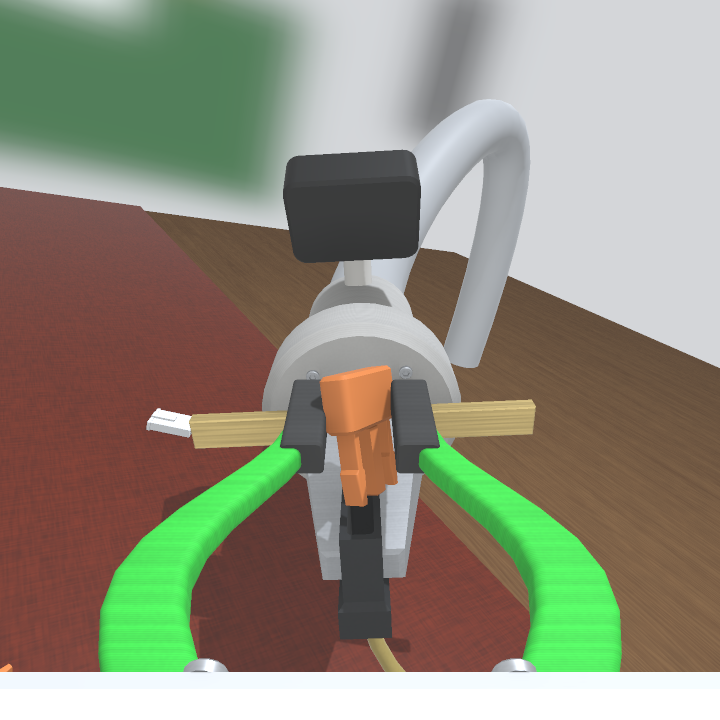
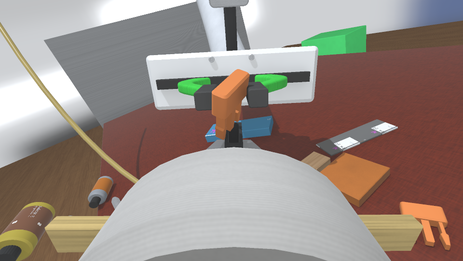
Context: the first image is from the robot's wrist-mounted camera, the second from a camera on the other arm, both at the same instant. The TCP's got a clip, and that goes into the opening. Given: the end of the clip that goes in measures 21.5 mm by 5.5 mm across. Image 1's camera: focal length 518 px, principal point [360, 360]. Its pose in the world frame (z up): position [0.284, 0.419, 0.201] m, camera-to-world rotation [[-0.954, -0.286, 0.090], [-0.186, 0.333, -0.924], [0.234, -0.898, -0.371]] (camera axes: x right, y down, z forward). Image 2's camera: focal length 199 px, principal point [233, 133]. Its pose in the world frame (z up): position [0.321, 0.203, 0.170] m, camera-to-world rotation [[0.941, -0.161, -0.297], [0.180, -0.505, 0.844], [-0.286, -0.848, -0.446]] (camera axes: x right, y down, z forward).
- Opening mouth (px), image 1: [360, 506]
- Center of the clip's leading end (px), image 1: [373, 493]
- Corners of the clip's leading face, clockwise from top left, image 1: [345, 505], [381, 482], [398, 482], [364, 506]
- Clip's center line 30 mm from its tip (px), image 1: [358, 380]
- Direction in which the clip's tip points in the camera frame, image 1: [0.13, 0.99, 0.04]
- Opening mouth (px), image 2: [233, 132]
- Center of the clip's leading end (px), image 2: [227, 127]
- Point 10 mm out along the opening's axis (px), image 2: [233, 117]
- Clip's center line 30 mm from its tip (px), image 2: [231, 85]
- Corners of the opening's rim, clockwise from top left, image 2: [228, 123], [238, 123], [239, 142], [227, 142]
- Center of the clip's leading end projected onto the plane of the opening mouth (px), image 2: [228, 132]
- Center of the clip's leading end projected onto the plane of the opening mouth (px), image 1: [373, 504]
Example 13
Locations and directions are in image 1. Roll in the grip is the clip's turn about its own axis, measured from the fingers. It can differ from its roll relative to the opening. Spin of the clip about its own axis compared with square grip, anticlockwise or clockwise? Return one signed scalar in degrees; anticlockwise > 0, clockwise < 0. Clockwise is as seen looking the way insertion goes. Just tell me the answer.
-30.0
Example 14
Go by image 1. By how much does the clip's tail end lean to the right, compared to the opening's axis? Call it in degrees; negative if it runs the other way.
-4.5
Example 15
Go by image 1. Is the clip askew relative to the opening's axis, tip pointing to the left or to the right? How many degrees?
Right, 4.5 degrees
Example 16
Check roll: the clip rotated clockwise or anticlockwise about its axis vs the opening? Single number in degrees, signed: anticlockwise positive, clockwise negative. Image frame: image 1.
-28.2
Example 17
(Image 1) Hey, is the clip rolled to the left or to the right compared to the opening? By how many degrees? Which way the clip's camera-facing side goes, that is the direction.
Left, 28.2 degrees
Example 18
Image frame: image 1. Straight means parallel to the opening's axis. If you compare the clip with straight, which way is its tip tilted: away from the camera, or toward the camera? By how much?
Toward the camera, 17.3 degrees
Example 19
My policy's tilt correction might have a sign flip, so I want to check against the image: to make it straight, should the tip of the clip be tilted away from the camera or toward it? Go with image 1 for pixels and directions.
The tip should be tilted away from the camera.
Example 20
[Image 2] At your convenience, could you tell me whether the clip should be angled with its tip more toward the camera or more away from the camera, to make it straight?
Toward
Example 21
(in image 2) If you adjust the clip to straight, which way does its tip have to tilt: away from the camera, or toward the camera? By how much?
Toward the camera, 17.2 degrees
